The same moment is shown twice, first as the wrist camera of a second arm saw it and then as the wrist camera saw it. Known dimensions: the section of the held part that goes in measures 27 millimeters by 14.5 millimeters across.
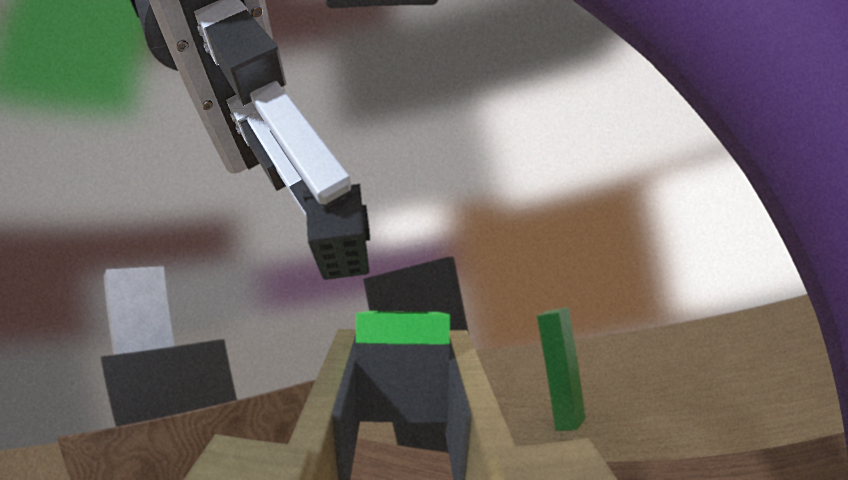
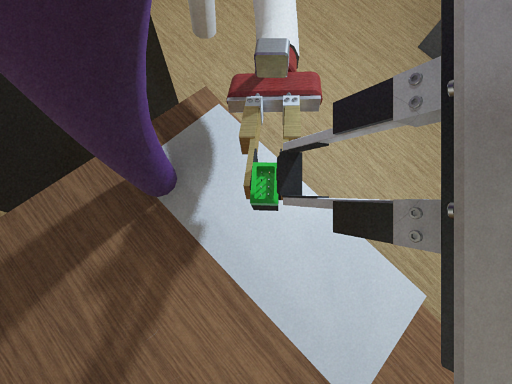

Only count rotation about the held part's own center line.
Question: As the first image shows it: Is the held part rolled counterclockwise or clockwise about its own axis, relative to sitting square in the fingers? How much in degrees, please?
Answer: 0°

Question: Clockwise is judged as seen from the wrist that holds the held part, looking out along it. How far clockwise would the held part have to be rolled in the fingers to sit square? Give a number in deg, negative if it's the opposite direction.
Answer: 0
